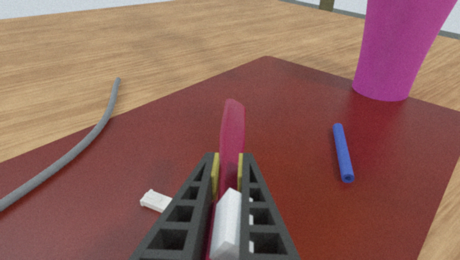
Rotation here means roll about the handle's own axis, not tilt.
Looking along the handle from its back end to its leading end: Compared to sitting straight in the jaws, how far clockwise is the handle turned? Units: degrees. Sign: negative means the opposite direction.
31.1

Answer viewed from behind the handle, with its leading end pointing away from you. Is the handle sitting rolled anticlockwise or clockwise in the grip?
clockwise
